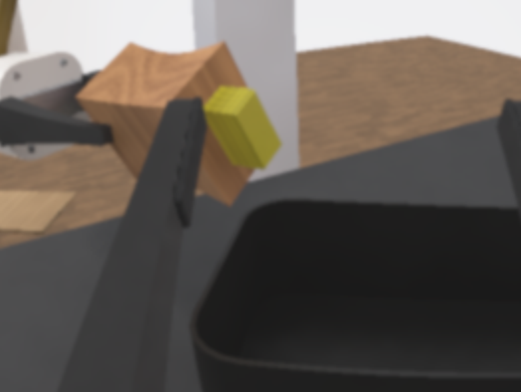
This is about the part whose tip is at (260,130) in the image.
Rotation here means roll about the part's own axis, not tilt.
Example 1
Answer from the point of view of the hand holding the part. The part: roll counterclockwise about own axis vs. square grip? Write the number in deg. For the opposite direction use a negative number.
-27
